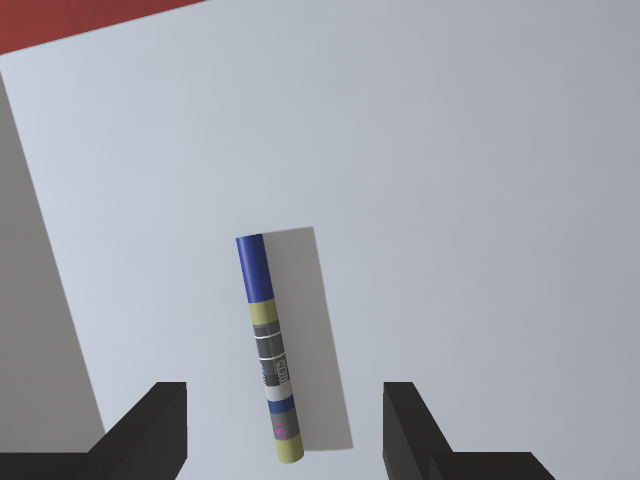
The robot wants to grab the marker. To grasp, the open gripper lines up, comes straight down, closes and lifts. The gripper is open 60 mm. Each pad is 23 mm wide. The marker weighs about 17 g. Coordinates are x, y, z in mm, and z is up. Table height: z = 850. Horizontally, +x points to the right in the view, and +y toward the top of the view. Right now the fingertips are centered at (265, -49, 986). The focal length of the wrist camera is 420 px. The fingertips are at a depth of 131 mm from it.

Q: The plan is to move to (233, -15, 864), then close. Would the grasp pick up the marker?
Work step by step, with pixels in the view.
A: Open fingertips: (197, 265) and (298, 265)
Their height above the table: 14 mm
Way in: clear.
The fingers overlap it by 2 mm from their tips.
They meet a corner or a slope.
That's too steep for friction to hold.
Answer: No.

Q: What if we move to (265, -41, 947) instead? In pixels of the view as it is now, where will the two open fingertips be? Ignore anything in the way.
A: (218, 351) and (367, 351)

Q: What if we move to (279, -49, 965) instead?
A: (244, 389) and (410, 389)
